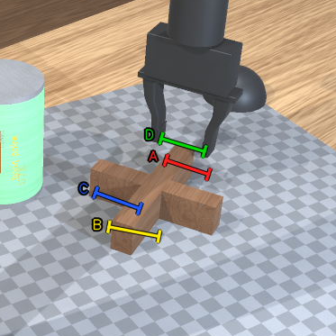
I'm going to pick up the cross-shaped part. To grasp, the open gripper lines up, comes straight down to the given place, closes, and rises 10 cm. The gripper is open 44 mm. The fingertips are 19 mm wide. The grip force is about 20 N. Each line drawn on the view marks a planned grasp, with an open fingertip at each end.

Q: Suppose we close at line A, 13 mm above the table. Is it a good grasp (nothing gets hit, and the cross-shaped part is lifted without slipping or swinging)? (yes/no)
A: yes
